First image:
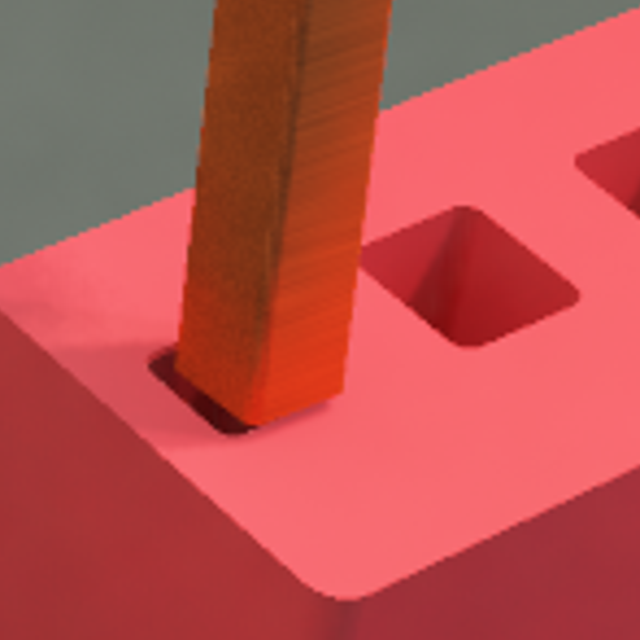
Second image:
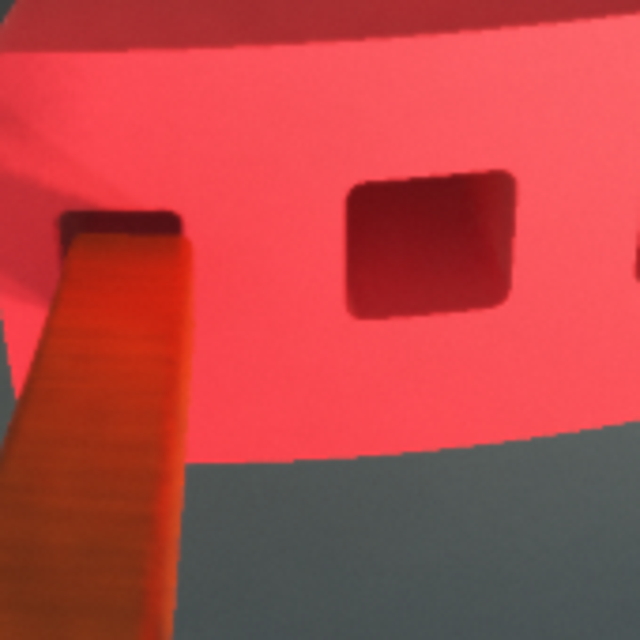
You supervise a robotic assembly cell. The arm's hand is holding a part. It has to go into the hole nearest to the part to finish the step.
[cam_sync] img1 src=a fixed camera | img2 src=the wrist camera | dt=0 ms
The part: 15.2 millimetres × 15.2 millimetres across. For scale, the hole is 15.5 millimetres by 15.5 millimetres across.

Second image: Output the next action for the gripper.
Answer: Tilt the part's tail end 7° away from the camera, pivoting on its tip. Twist it 2° counterclockwise, as seen from its tail end. Move the part 1.8 mm left and 2.4 mm towards the camera. Then slide it straight in.
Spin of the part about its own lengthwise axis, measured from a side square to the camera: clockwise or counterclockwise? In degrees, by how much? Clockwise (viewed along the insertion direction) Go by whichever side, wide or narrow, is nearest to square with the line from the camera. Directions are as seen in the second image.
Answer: Counterclockwise, 11°
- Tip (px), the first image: [258, 380]
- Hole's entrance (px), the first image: [233, 377]
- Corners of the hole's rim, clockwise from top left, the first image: [142, 360], [238, 319], [325, 393], [228, 436]
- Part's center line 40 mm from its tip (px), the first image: [293, 86]
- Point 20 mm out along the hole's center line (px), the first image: [261, 244]
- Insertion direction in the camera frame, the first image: [-0.11, 0.85, 0.51]
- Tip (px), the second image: [133, 285]
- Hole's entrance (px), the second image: [123, 263]
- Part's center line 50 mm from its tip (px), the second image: [84, 535]
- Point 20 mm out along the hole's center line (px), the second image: [104, 357]
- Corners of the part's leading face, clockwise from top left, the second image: [70, 231], [193, 233], [195, 336], [76, 333]
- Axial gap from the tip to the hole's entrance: 1.1 mm
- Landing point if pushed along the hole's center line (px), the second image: [134, 281]
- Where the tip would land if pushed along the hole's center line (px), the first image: [256, 387]
